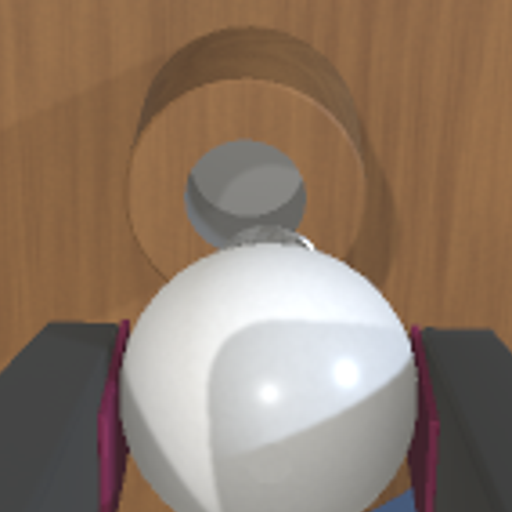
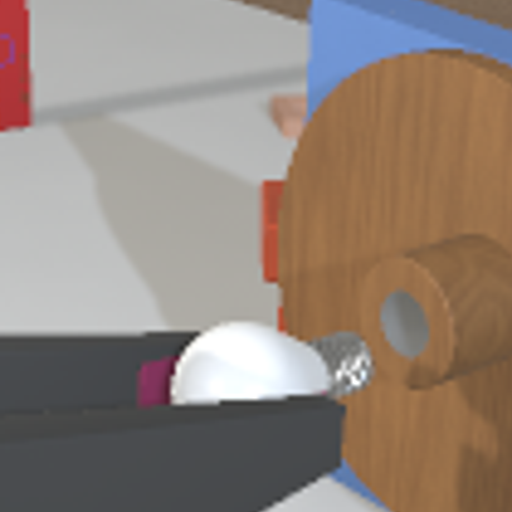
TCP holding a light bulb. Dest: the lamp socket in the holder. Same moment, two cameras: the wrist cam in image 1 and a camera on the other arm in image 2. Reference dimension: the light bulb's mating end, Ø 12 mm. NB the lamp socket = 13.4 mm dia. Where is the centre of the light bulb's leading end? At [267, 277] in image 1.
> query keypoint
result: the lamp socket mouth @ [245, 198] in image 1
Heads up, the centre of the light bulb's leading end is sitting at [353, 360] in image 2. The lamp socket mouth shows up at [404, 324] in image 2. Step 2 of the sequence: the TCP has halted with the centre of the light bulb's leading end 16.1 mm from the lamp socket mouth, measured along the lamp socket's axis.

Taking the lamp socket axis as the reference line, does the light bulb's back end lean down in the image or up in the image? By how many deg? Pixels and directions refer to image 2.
up, 1°
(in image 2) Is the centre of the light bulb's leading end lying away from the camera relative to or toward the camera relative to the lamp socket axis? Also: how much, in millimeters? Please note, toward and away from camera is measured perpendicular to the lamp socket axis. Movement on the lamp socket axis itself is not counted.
toward, 1 mm
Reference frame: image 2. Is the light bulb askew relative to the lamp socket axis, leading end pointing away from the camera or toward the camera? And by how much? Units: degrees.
away, 2°
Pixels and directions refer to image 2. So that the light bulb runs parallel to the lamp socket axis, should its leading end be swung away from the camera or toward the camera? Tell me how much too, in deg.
toward, 2°
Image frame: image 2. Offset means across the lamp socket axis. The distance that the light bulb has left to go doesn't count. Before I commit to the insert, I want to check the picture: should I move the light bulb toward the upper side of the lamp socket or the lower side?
Move it toward the upper side in the picture.
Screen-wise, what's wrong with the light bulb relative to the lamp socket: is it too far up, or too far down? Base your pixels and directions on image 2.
It's too far down on the screen.
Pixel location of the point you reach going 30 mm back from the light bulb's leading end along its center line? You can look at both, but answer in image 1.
[269, 408]
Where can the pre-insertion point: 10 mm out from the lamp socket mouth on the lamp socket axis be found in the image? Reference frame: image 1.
[243, 232]
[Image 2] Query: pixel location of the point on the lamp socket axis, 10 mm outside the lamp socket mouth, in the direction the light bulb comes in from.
[367, 336]
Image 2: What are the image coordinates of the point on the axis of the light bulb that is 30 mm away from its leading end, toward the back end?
[231, 397]
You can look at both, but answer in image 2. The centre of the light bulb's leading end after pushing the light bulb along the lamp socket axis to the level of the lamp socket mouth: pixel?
[413, 340]
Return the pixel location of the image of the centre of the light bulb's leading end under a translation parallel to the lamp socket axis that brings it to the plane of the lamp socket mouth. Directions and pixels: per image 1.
[269, 219]
